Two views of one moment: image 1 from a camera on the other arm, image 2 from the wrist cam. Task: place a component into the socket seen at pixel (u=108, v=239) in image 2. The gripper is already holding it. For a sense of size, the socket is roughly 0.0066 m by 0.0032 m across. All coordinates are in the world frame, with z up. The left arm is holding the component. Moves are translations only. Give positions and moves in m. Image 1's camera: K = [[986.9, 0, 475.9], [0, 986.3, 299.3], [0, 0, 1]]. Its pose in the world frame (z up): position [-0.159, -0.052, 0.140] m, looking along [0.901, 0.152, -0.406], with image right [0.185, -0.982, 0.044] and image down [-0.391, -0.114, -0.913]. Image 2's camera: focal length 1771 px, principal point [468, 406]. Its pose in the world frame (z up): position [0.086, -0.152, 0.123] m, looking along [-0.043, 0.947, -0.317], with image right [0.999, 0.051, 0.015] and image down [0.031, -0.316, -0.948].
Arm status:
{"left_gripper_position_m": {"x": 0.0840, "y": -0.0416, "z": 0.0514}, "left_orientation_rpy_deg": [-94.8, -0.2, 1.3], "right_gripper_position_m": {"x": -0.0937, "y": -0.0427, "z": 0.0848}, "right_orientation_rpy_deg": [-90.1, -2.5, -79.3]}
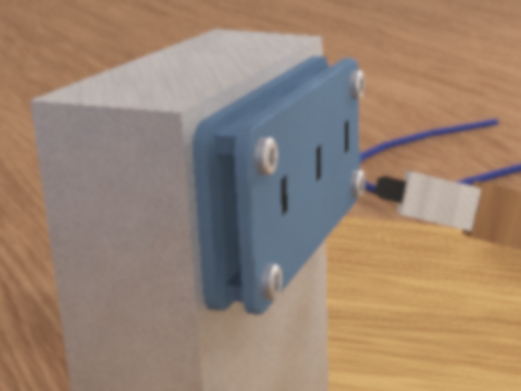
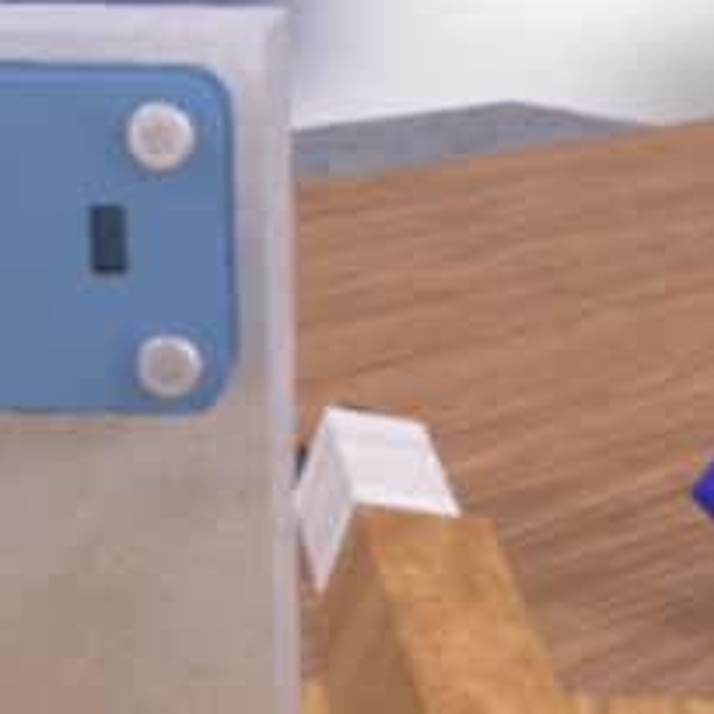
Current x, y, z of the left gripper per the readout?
{"x": 0.0840, "y": -0.0416, "z": 0.0514}
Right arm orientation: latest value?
[-90.1, -2.5, -79.3]
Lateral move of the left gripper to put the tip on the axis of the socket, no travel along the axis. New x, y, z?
{"x": 0.0615, "y": -0.0425, "z": 0.0692}
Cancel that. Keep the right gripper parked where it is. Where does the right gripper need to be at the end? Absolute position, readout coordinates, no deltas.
{"x": -0.0937, "y": -0.0427, "z": 0.0848}
